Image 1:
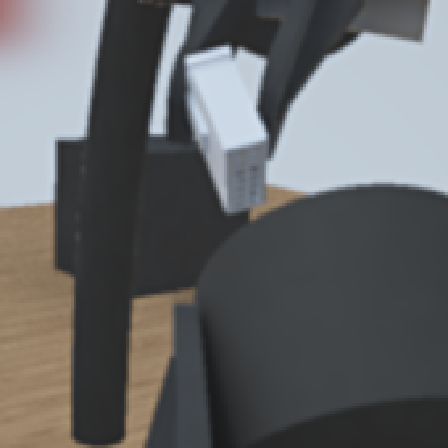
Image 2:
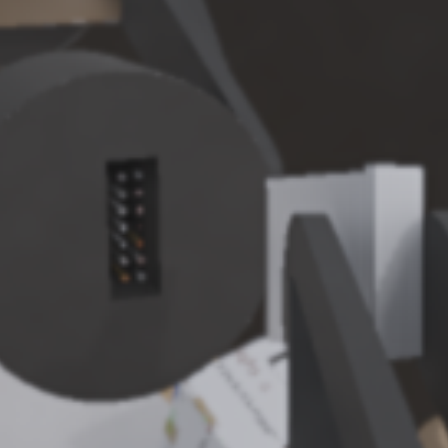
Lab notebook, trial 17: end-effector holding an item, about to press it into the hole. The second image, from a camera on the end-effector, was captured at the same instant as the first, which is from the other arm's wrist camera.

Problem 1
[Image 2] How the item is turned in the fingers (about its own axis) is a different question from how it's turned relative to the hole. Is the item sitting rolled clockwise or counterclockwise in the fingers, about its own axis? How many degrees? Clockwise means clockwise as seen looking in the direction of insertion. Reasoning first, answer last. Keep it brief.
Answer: Across its leading end, its midline runs from (288, 181) to (288, 340)
Square in the fingers, that would run from (288, 181) to (288, 340)
So it's rolled about 0°
Answer: 0 deg
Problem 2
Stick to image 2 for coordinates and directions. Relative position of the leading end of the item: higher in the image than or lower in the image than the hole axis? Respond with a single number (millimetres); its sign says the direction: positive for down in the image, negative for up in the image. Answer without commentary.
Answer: -1.3
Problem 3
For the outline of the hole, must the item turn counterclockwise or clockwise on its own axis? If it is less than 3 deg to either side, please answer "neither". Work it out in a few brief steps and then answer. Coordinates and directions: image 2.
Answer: Across its leading end, its midline runs from (288, 181) to (288, 340)
Matched to the hole, that would run from (280, 181) to (296, 339)
So it's rolled about 8° clockwise
Answer: counterclockwise
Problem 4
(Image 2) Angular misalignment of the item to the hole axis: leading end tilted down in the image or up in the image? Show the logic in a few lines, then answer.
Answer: Leading end at (288, 260)
20 mm back along its center line: (382, 262)
If it were straight, that would be at (349, 301)
The difference has a component of 32.9 px up in the image
At about 7.09 px/mm, that's 32.9 / 7.09 = 4.6 mm
Its tail end leans asin(4.6 / 20) = 13° that way, so its leading end points down in the image
Answer: down
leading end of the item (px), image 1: (246, 179)
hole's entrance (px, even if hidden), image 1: (346, 294)
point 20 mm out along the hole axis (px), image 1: (331, 213)
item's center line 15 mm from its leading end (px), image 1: (222, 120)
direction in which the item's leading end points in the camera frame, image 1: [0.28, 0.89, -0.37]
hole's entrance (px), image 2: (134, 229)
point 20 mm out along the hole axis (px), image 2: (171, 261)
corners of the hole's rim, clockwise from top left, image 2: (105, 160), (158, 156), (161, 295), (110, 301)
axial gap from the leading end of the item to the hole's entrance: 28.4 mm
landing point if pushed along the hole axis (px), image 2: (221, 216)
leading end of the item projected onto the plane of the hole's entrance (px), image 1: (257, 291)
